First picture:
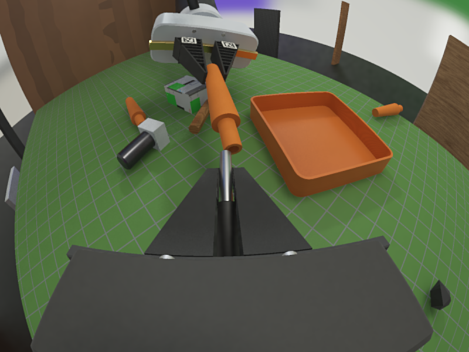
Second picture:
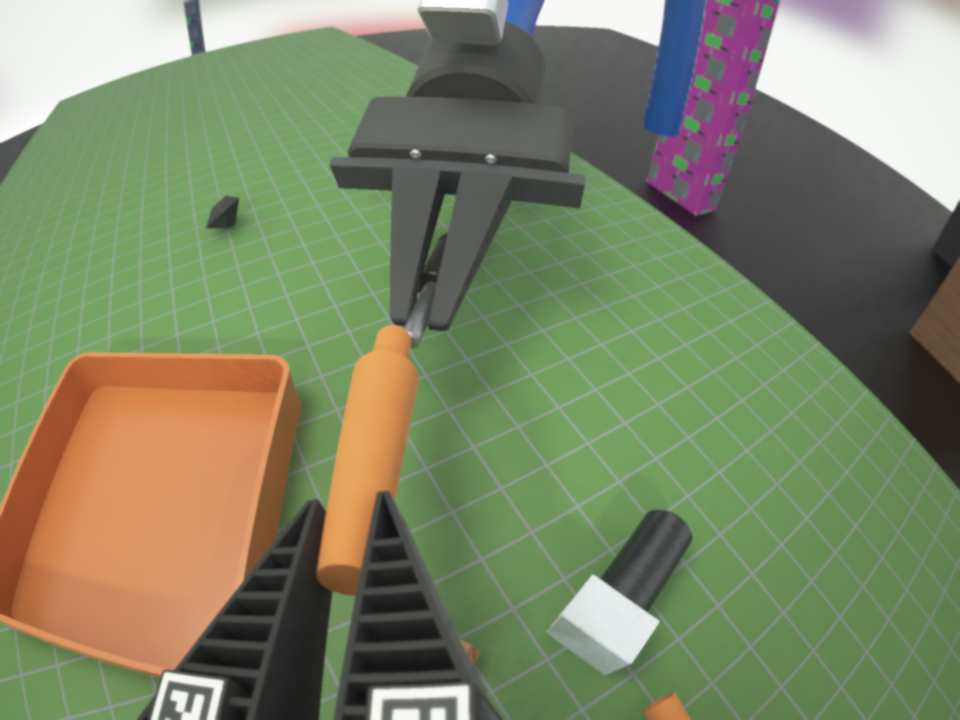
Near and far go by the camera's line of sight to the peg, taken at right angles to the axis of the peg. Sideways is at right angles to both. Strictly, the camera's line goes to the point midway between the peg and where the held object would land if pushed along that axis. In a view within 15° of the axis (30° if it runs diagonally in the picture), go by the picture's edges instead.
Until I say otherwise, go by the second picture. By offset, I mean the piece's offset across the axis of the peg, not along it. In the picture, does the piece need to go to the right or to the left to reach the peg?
It needs to go to the right.

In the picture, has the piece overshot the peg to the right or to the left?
It has overshot to the left.

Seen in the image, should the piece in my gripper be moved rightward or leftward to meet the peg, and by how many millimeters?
Rightward, 5 mm

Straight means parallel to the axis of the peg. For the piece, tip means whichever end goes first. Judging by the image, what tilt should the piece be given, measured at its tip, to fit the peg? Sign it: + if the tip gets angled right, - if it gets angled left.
7.3°

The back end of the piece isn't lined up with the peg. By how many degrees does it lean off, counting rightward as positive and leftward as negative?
+7.3°

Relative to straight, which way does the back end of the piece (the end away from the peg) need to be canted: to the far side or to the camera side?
Far side

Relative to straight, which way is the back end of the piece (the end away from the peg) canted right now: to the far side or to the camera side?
Camera side
